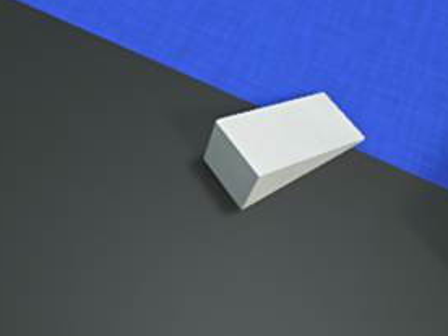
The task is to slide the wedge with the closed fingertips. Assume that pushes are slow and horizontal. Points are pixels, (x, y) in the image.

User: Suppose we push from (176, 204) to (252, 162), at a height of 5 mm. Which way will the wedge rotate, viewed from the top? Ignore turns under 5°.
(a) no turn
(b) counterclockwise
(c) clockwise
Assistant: a
